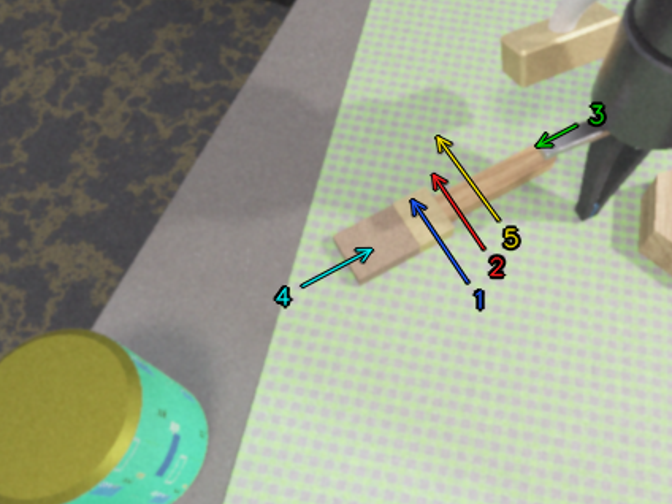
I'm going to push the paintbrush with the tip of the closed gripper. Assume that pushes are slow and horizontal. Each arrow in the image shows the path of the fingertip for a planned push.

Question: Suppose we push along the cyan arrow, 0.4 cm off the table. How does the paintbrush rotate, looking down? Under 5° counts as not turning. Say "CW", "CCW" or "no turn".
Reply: no turn
